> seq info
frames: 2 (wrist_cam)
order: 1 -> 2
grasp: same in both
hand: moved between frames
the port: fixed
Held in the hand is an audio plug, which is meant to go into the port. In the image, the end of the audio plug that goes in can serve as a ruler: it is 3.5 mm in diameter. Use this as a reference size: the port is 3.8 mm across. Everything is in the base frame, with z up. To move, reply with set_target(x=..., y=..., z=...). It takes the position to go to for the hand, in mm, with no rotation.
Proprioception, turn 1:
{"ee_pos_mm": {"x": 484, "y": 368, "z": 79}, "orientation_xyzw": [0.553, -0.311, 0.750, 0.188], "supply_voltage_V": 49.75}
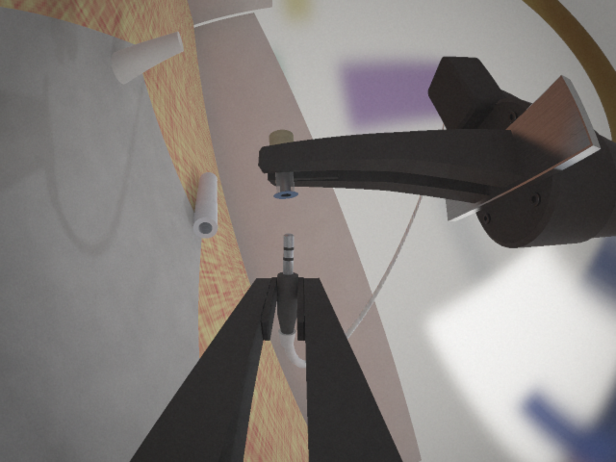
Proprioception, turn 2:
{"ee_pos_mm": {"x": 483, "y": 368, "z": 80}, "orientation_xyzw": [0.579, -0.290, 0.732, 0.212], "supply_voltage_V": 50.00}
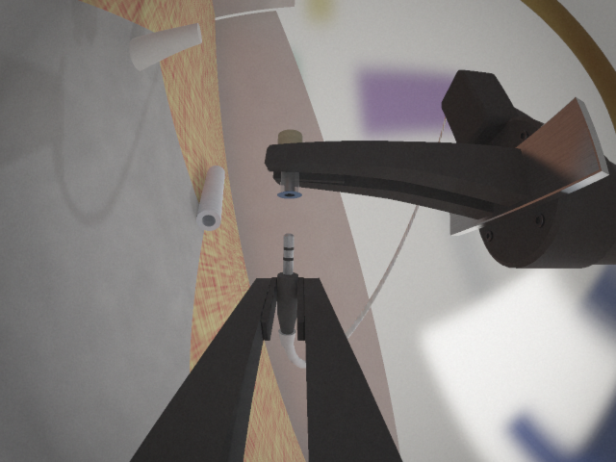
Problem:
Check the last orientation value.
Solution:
[0.579, -0.290, 0.732, 0.212]

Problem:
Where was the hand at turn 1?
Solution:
{"x": 484, "y": 368, "z": 79}
